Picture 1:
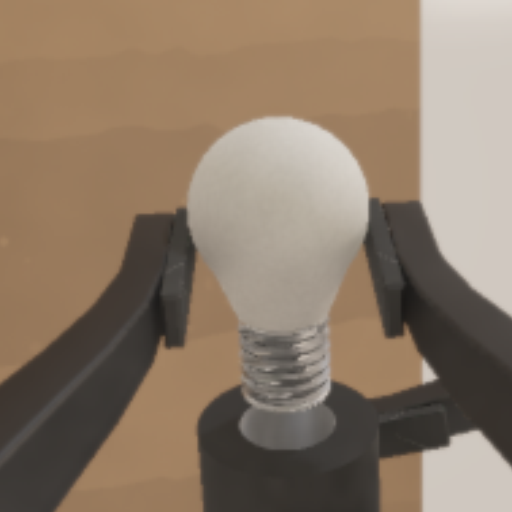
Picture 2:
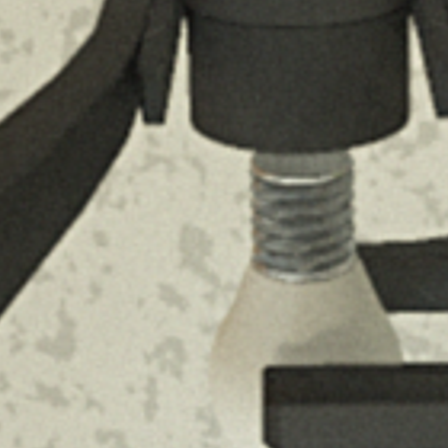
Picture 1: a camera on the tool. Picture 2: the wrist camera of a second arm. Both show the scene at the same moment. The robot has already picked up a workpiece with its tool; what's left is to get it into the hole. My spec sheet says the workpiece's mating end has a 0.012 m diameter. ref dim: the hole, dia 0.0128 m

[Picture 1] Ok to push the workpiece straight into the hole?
Yes. It's lined up and straight, so slide it straight in.
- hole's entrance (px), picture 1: (287, 422)
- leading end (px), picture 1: (286, 390)
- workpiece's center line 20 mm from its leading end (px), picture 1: (280, 251)
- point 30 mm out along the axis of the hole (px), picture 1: (277, 213)
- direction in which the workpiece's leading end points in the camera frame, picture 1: [0.04, 0.93, 0.35]
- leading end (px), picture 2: (301, 156)
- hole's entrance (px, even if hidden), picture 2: (300, 113)
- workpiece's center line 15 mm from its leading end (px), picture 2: (304, 283)
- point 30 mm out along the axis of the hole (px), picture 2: (305, 366)
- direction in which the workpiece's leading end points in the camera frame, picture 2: [-0.02, -0.98, -0.17]
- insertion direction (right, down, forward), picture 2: [-0.02, -0.98, -0.18]
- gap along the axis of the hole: 5.0 mm
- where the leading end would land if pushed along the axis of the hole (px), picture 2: (300, 113)
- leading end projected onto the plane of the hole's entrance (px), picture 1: (287, 422)
